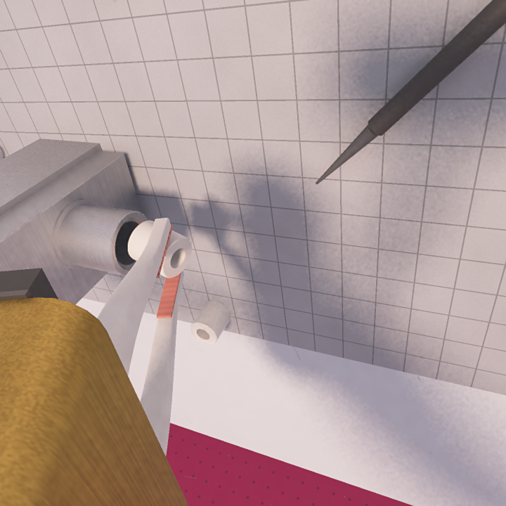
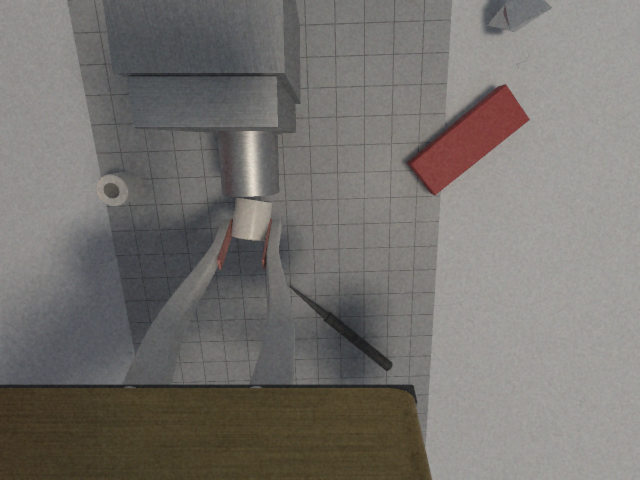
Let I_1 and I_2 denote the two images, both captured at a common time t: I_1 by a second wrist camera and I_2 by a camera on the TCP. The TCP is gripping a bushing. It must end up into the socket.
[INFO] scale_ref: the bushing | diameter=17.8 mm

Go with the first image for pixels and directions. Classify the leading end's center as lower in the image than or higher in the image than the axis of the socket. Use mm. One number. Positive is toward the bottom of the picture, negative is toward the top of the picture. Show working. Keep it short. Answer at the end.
Leading end at (144, 240), socket at (133, 243)
Gap along the axis ≈ 4.2 mm
Pushed straight in, it lands at (136, 238)
Its miss has a component of 5.3 px toward the top of the picture
Scale that way ≈ 2.39 px/mm
Offset = 5.3 / 2.39 = 2.2 mm
So: -2.2

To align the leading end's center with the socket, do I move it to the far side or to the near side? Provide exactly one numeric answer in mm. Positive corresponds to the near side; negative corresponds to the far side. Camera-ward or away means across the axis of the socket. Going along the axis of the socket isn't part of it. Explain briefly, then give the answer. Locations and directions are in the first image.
The first image: leading end at (144, 240), socket at (133, 243)
The second image: leading end at (254, 200), socket at (251, 192)
Let g be the gap along the axis, d the offset away from the first image's camera, and s the offset downward in the first image
s ≈ -2.2 mm
In the first image it looks 3.9 mm out along the axis: 0.8 g + 0.61 d = 3.9
In the second image it looks 3.9 mm out along the axis: 0.99 g - 0.13 d + 0.08 s = 3.9
Solving: g = 4.2 mm, d = 0.8 mm
So: 0.8

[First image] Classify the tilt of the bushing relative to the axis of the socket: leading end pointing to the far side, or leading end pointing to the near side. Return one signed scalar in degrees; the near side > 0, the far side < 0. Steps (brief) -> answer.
Leading end at (144, 240)
10 mm back along its center line: (161, 249)
If it were straight, that would be at (164, 243)
The difference has a component of 0.8 px to the near side
At about 1.39 px/mm, that's 0.8 / 1.39 = 0.6 mm
Its tail end leans asin(0.6 / 10) = 3° that way, so its leading end points to the far side
So: -3

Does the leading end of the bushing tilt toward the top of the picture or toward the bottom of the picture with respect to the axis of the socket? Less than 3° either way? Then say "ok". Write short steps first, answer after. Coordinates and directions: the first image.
Leading end at (144, 240)
10 mm back along its center line: (161, 249)
If it were straight, that would be at (164, 243)
The difference has a component of 6.1 px toward the bottom of the picture
At about 2.46 px/mm, that's 6.1 / 2.46 = 2.5 mm
Its tail end leans asin(2.5 / 10) = 14° that way, so its leading end points toward the top of the picture
So: Up
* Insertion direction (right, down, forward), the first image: [-0.92, -0.16, 0.37]
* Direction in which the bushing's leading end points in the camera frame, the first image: [-0.82, -0.39, 0.42]
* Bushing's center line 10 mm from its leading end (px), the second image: (251, 220)
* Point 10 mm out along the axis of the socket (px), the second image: (252, 212)
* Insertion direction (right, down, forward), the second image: [0.00, -0.97, -0.25]
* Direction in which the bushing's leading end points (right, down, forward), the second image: [0.15, -0.99, -0.04]
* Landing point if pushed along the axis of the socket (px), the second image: (254, 191)

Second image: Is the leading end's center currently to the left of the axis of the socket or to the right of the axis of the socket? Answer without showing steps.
Right

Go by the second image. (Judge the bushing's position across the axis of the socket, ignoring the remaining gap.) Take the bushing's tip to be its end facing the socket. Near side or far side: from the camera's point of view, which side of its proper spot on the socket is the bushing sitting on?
Far side

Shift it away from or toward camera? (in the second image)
Toward
